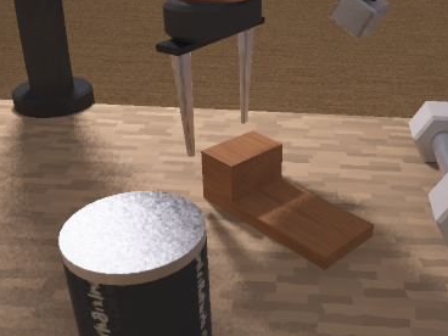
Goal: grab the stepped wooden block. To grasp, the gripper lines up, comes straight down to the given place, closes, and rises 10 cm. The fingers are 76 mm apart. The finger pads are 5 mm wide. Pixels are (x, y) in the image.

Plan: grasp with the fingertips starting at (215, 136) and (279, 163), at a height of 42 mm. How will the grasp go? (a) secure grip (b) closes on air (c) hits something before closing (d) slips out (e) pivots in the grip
a
